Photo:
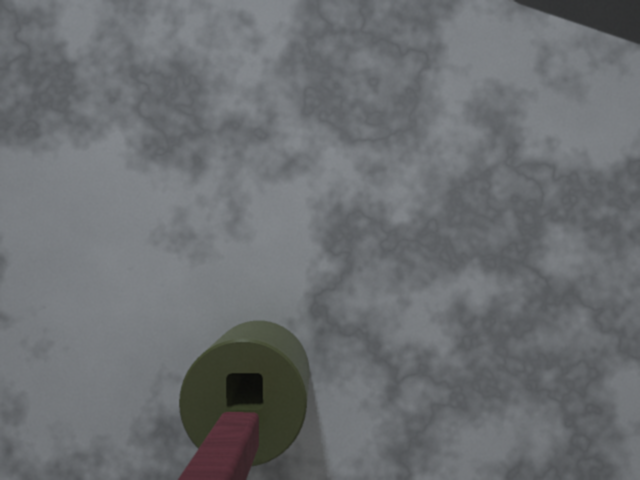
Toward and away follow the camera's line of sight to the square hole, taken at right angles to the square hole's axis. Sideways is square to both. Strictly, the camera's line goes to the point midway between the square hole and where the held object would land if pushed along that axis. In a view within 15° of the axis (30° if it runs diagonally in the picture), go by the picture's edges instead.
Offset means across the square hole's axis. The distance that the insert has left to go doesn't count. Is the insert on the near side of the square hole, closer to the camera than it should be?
No
